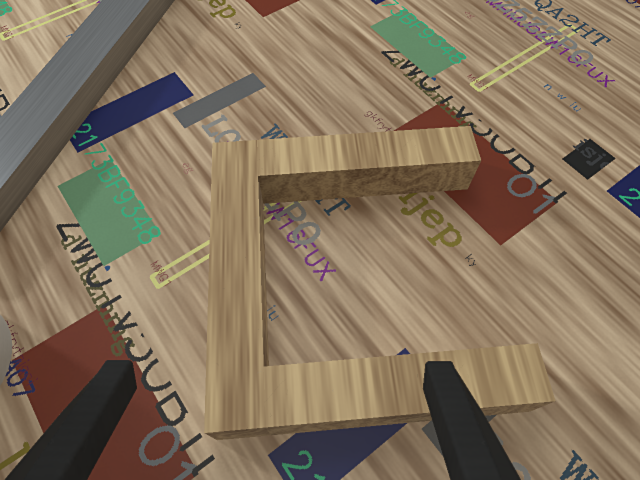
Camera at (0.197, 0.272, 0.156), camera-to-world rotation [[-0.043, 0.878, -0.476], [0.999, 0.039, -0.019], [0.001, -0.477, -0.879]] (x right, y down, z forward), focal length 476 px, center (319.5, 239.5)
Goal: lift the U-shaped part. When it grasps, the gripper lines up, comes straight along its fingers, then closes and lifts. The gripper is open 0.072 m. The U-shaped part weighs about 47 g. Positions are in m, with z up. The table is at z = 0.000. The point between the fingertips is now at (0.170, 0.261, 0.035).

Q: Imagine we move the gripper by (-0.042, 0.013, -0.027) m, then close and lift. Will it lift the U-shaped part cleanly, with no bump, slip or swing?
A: No.

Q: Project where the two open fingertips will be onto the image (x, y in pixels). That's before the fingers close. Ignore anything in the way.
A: (229, 269) and (440, 269)
